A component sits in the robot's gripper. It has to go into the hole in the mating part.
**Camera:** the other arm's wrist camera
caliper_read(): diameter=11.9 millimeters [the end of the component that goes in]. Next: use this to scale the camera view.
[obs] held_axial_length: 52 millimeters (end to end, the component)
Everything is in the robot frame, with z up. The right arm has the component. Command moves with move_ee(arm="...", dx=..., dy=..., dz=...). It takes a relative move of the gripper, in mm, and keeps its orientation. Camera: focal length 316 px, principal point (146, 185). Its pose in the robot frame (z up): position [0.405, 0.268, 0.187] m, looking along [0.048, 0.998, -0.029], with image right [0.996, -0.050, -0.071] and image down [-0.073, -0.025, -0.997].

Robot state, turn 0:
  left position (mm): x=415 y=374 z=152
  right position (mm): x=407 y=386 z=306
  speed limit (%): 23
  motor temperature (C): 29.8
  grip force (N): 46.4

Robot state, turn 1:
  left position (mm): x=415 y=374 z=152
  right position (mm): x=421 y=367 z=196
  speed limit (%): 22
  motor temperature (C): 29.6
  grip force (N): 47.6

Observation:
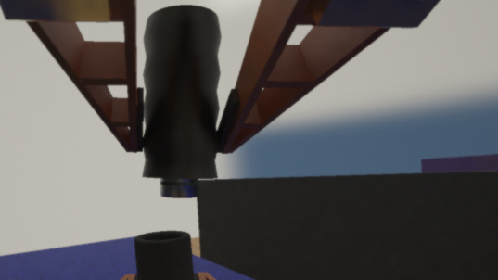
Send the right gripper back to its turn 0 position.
move_ee(arm="right", dx=-14, dy=19, dz=110)
